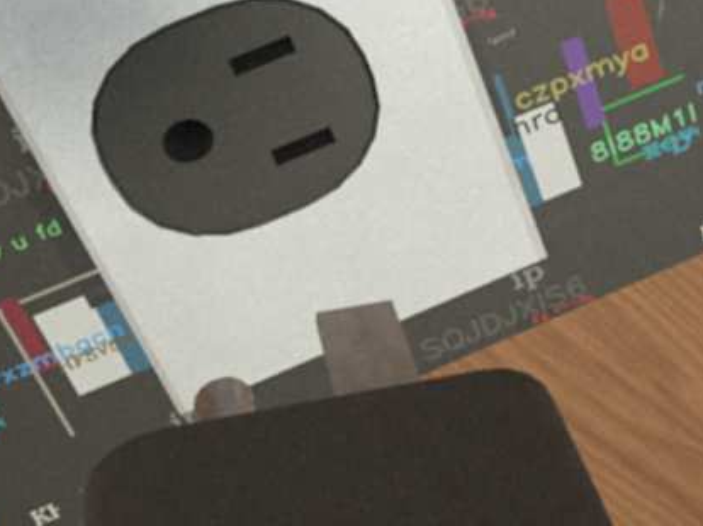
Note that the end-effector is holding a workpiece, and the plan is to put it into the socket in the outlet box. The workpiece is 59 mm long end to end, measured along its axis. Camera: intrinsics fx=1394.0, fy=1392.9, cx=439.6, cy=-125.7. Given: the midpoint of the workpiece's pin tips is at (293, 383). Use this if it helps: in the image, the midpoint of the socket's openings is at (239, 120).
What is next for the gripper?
Turn the workpiece 19° counterclockwise, as seen from its rear end. Then push it straight in.
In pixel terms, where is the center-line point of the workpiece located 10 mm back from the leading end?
(315, 473)
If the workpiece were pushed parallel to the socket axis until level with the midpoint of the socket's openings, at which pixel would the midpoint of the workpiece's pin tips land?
(241, 119)
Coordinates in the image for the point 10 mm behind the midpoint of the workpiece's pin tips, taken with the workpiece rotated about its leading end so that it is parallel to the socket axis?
(312, 476)
